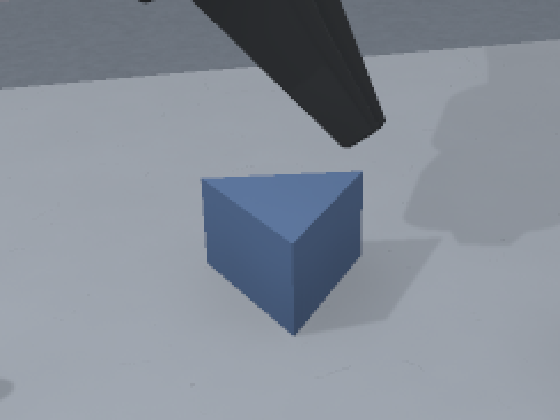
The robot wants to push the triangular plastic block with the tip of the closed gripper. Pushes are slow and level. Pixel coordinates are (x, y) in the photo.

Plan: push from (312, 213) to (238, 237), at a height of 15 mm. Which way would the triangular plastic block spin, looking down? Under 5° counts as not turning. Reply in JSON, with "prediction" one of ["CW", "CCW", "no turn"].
{"prediction": "CCW"}
